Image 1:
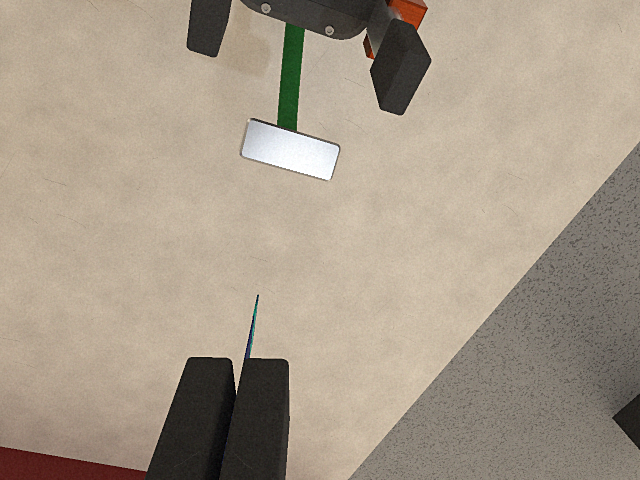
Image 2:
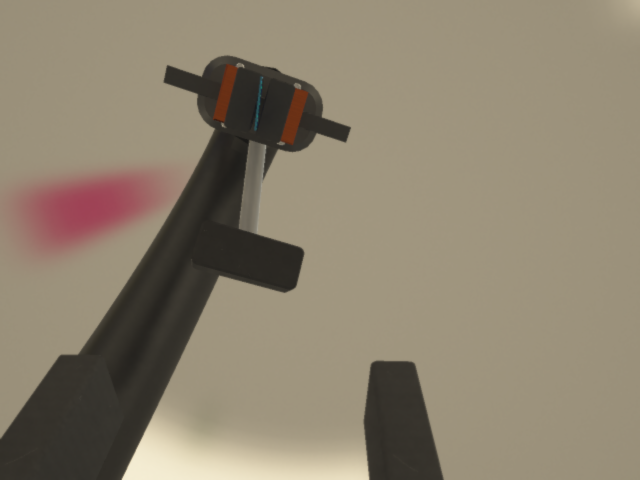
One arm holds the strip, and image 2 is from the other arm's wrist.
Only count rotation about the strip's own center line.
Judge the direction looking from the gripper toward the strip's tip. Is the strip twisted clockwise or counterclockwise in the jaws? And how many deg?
8° clockwise

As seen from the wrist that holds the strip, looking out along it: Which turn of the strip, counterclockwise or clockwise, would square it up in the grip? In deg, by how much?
8° counterclockwise

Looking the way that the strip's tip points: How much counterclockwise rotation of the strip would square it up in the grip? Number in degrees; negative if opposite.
8
